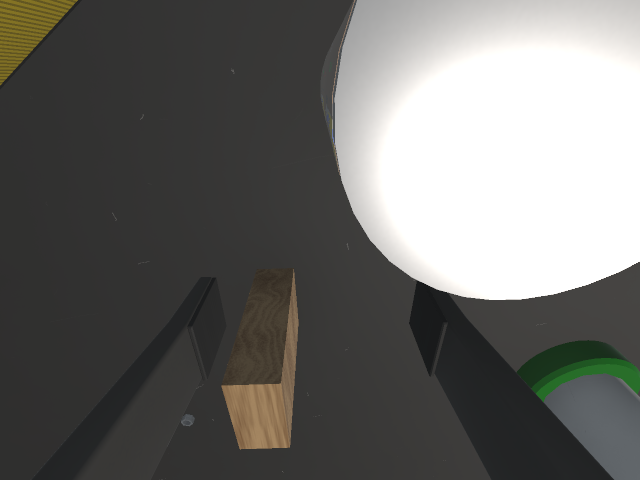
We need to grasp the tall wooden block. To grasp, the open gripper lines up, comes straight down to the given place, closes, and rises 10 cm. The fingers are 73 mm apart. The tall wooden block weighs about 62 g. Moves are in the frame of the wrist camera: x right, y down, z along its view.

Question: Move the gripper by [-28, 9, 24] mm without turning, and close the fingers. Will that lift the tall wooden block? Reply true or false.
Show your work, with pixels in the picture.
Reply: Open fingertips: [177, 310] and [336, 308]
Their height above the table: 60 mm
Way in: clear.
Between the pads: nothing. They close 5 mm to the side of it.
Answer: false
